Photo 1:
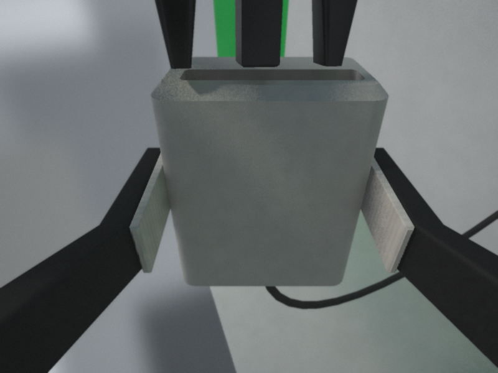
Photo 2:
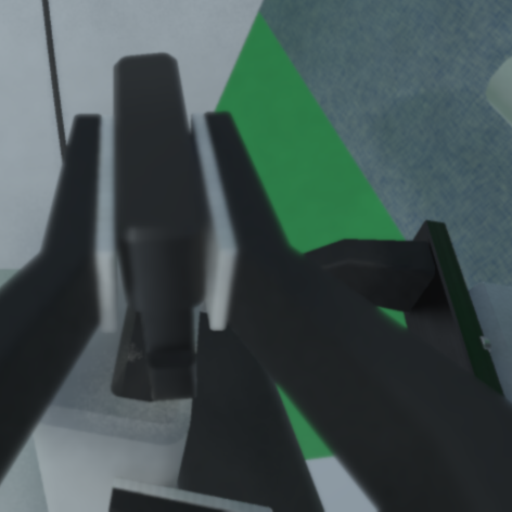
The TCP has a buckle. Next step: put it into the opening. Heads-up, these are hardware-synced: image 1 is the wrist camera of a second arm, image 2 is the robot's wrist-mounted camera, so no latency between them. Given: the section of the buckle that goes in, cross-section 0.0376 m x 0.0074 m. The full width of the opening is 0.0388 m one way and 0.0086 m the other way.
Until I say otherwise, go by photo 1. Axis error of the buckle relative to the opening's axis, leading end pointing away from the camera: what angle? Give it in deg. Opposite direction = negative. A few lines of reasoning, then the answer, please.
If it were straight, the buckle would be seen about 76° from end-on
It's seen about 83° from end-on
Its back end leans 83 - 76 = 7° further from the camera, so its leading end points nearer to the camera
=> -7
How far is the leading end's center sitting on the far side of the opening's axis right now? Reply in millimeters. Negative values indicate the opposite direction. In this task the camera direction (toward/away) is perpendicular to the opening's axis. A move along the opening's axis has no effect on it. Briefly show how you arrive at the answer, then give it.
Photo 1: leading end at (256, 65), opening at (271, 74)
Photo 2: leading end at (167, 314), opening at (149, 305)
Let g be the gap along the axis, d the offset away from photo 1's camera, and s the offset to the right in photo 1
s ≈ -3.2 mm
In photo 1 it looks 1.7 mm out along the axis: 0.96 g + 0.26 d + 0.01 s = 1.7
In photo 2 it looks 3.4 mm across the axis (right is positive): -0.99 d + 0.11 s = 3.4
Solving: g = 2.8 mm, d = -3.8 mm
=> -3.8
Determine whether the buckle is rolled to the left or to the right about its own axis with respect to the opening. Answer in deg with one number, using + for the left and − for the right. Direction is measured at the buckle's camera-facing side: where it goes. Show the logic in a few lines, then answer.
Across its leading end, its midline runs from (171, 66) to (335, 64)
Matched to the opening, that would run from (173, 64) to (340, 65)
So it's rolled about 11° to the right
=> -11
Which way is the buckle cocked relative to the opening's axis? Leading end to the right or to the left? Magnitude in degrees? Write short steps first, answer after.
Leading end at (256, 65)
10 mm back along its center line: (257, 8)
If it were straight, that would be at (257, 9)
The difference has a component of 0.2 px to the right
At about 5.37 px/mm, that's 0.2 / 5.37 = 0.0 mm
Its back end leans asin(0.0 / 10) = 0° that way
=> 0°
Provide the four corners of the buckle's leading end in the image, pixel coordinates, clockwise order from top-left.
(171, 64), (328, 62), (343, 66), (170, 68)
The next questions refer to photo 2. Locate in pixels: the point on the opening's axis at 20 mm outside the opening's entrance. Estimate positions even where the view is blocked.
(155, 235)
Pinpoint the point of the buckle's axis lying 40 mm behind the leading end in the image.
(151, 140)
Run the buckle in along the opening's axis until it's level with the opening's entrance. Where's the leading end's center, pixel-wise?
(166, 323)
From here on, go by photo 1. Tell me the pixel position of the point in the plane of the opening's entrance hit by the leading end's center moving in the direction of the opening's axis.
(256, 79)
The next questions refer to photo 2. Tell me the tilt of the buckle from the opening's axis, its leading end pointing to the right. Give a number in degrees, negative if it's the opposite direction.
7
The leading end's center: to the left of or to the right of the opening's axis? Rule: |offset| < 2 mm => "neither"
right
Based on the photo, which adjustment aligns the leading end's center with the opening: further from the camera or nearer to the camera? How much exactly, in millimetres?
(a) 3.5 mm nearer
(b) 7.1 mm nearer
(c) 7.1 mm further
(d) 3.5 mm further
d
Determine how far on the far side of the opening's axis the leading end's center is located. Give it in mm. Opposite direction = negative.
-3.5
